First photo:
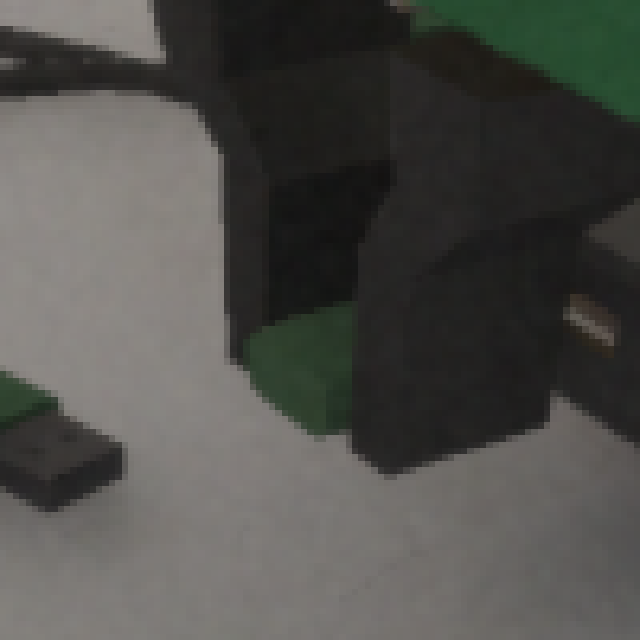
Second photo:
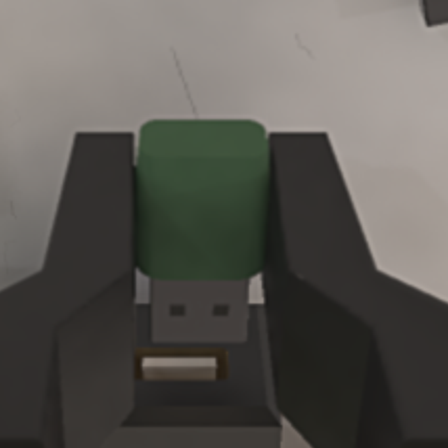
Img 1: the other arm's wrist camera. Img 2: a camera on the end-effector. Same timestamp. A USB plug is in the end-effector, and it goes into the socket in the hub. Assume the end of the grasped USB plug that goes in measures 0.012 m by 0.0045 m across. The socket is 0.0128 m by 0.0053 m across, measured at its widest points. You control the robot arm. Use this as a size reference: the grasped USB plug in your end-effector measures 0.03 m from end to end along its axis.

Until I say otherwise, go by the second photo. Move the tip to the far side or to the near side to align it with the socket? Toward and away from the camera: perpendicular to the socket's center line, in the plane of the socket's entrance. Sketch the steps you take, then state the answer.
The second photo: tip at x=197, y=329, socket at x=179, y=363
The first photo: tip at x=516, y=317, socket at x=578, y=316
Let g be the gap along the axis, d the offset away from the second photo's camera, and s the offset to the right in the second photo
s ≈ 2.2 mm
In the second photo it looks 4.2 mm out along the axis: 0.67 g + 0.75 d - 0.01 s = 4.2
In the first photo it looks -1.9 mm across the axis (down is positive): 0.8 d - 0.6 s = -1.9
Solving: g = 7.1 mm, d = -0.7 mm
So: Far side

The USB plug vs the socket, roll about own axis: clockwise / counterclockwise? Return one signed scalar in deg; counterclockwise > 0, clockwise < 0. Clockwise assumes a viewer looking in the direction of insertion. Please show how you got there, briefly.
Across its tip, its midline runs from x=150, y=329 to x=245, y=329
Matched to the socket, that would run from x=150, y=329 to x=245, y=329
So it's rolled about 0°
So: 0
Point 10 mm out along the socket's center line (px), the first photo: x=507, y=338
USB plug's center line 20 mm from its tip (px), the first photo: x=367, y=361
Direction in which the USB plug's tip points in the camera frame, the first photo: [0.79, -0.30, 0.53]
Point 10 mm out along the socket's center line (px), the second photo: x=180, y=308
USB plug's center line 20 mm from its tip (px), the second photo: x=201, y=207
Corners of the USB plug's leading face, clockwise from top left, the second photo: x=150, y=316, x=243, y=316, x=246, y=343, x=150, y=343
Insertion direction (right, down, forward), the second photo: [0.00, 0.85, 0.52]
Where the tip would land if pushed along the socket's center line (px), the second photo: x=196, y=368
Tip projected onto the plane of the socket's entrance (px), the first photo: x=566, y=302
